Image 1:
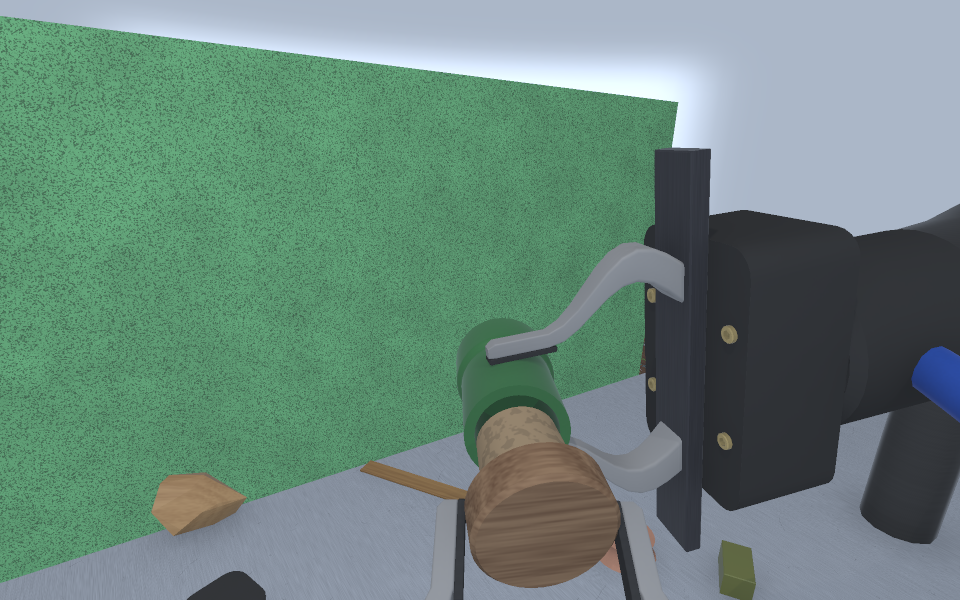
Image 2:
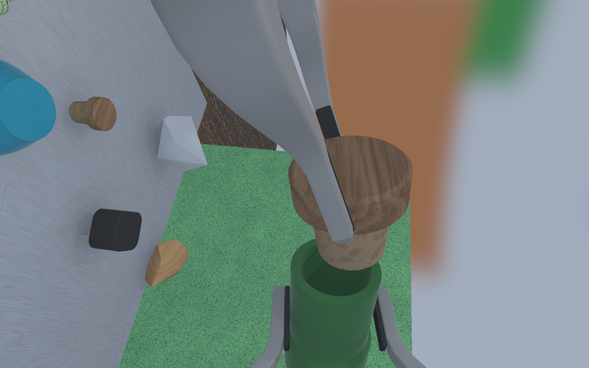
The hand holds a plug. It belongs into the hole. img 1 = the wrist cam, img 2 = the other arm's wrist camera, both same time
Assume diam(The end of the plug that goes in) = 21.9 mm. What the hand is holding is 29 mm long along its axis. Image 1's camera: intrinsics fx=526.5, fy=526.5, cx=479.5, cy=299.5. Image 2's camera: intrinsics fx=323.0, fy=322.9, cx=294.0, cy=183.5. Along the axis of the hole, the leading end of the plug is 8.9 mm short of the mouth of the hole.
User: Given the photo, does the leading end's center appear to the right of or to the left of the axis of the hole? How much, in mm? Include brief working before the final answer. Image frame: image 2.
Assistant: Leading end at x=350, y=243, hole at x=335, y=266
Gap along the axis ≈ 8.9 mm
Pushed straight in, it lands at x=347, y=264
Its miss has a component of 11.4 px to the right
Scale that way ≈ 3.21 px/mm
Offset = 11.4 / 3.21 = 3.6 mm
Final answer: Right, 3.6 mm

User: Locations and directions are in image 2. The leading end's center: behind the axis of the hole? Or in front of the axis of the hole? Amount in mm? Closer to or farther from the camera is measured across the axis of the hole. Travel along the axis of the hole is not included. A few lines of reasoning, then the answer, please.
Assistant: Image 2: leading end at x=350, y=243, hole at x=335, y=266
Image 1: leading end at x=516, y=440, hole at x=517, y=434
Let g be the gap along the axis, d the offset away from image 2's camera, and s the offset to the right in image 2
s ≈ 3.6 mm
In image 2 it looks 7.4 mm out along the axis: 0.7 g + 0.71 d - 0.02 s = 7.4
In image 1 it looks -0.5 mm across the axis (right is positive): -0.95 d + 0.32 s = -0.5
Solving: g = 8.9 mm, d = 1.7 mm
Final answer: Behind, 1.7 mm

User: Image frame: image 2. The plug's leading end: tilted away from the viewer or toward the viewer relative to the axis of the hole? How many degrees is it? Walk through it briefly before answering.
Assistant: If it were straight, the plug would be seen about 49° from end-on
It's seen about 43° from end-on
Its tail end leans 49 - 43 = 6° toward the viewer, so its leading end points away from the viewer
Final answer: Away, 6°

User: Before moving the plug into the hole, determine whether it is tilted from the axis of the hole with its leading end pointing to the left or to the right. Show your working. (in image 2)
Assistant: Leading end at x=350, y=243
20 mm back along its center line: x=349, y=191
If it were straight, that would be at x=358, y=188
The difference has a component of 9.3 px to the left
At about 3.78 px/mm, that's 9.3 / 3.78 = 2.5 mm
Its tail end leans asin(2.5 / 20) = 7° that way, so its leading end points to the right
Final answer: Right

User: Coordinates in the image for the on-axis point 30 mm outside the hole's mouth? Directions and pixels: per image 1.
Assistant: x=534, y=510

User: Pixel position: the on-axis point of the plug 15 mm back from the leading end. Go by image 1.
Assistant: x=530, y=484

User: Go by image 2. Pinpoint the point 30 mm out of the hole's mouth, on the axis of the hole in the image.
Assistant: x=345, y=186

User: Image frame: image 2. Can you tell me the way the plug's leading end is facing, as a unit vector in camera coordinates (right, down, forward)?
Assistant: [0.12, 0.80, 0.59]

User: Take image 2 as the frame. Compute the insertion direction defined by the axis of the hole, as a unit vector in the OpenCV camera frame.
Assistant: [-0.02, 0.85, 0.53]

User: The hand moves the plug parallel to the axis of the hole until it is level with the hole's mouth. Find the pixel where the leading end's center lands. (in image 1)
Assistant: x=512, y=421
